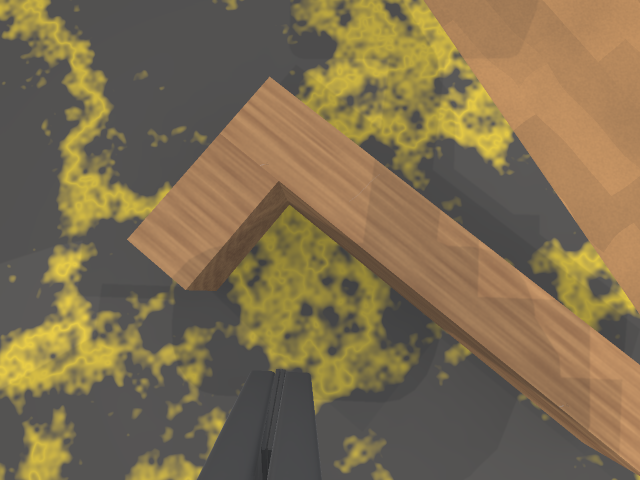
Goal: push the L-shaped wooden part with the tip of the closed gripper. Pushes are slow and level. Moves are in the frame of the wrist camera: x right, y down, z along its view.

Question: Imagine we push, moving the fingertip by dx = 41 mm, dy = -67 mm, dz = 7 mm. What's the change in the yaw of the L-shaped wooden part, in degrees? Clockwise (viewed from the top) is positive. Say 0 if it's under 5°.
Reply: 31
